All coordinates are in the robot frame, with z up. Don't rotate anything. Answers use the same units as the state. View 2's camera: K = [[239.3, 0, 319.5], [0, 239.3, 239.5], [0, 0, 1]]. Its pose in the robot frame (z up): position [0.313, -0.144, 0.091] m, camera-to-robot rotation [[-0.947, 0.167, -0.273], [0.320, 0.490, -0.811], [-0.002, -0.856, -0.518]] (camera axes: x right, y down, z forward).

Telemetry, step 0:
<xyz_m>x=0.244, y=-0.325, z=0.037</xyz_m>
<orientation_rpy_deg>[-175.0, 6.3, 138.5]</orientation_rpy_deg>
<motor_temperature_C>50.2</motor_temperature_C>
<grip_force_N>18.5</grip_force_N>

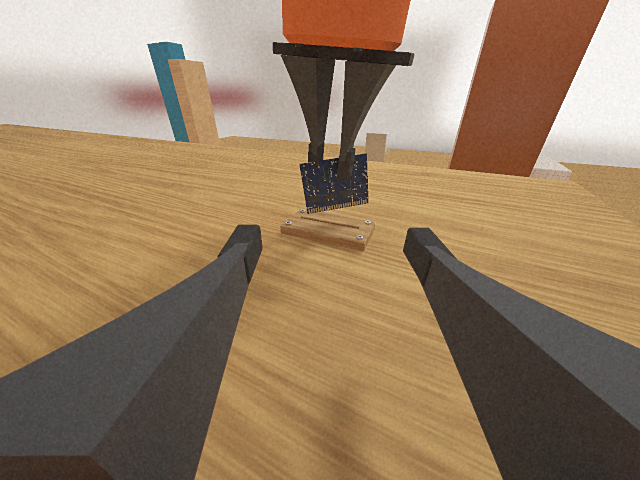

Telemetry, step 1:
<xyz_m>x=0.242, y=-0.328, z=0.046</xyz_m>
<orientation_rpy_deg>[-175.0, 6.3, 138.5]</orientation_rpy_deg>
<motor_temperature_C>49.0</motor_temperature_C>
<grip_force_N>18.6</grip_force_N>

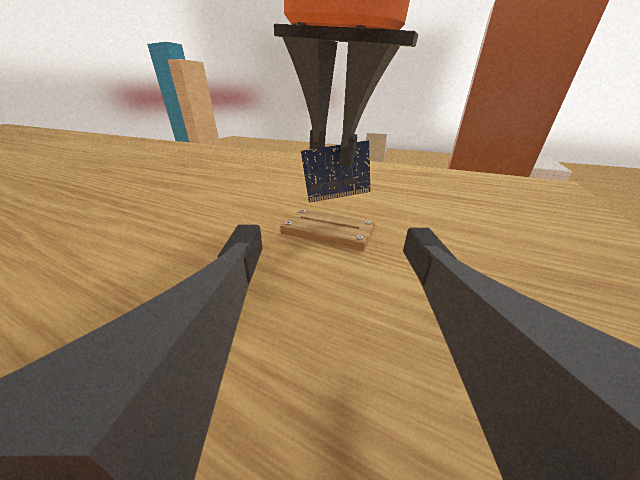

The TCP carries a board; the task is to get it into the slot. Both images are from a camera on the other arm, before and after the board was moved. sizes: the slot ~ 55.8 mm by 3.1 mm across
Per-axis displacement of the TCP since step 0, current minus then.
x=-0.002, y=-0.003, z=0.009
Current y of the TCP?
-0.328
